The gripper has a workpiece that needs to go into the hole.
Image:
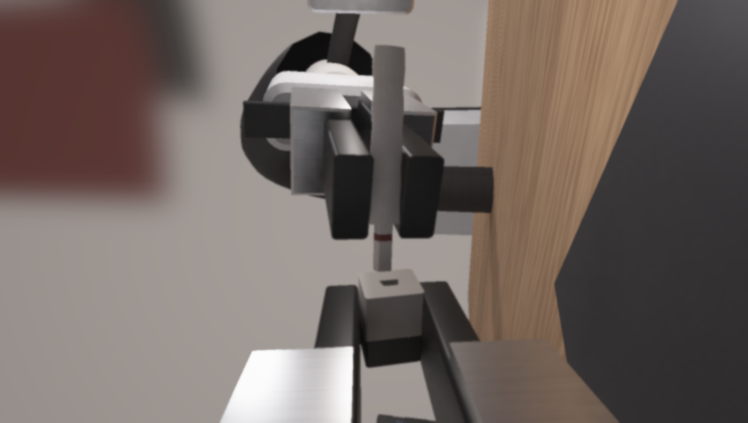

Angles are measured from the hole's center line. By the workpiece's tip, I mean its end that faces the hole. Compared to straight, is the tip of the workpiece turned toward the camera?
Yes
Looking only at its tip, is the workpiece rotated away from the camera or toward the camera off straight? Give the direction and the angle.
Toward the camera, 12°
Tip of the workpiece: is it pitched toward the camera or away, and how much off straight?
Toward, 12°
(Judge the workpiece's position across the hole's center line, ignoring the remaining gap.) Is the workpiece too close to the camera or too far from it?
Too close
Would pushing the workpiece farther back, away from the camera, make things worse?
No
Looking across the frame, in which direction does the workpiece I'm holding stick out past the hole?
To the left.
